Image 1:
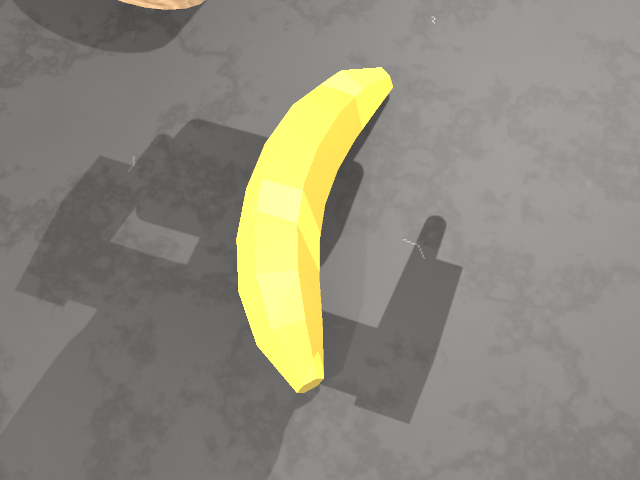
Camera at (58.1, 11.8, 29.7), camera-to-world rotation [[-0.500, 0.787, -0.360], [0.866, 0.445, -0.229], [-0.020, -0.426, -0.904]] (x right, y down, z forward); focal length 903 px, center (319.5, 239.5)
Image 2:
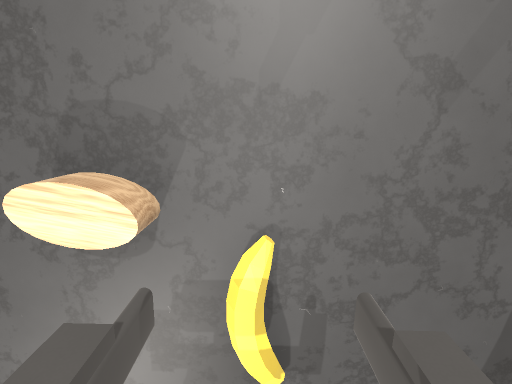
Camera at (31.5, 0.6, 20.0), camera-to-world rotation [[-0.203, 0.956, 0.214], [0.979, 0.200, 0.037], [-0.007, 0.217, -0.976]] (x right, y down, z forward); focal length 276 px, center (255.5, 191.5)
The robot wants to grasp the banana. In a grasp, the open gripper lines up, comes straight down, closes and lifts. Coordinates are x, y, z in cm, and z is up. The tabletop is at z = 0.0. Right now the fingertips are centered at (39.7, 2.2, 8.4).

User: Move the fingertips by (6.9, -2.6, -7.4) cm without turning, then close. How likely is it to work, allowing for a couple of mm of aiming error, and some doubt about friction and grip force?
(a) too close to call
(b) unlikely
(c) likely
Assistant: a

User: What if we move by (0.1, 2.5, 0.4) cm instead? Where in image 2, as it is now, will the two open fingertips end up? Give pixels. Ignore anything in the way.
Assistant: (205, 325) and (408, 329)

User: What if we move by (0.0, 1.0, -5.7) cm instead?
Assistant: (200, 257) and (339, 260)

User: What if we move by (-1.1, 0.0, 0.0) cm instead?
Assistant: (157, 287) and (360, 292)

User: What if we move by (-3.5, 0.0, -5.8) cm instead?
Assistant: (193, 205) and (339, 208)

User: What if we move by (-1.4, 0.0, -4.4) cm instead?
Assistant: (183, 244) and (336, 247)

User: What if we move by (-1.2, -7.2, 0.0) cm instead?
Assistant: (1, 256) and (208, 260)

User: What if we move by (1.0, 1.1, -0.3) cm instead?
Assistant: (176, 324) and (367, 329)
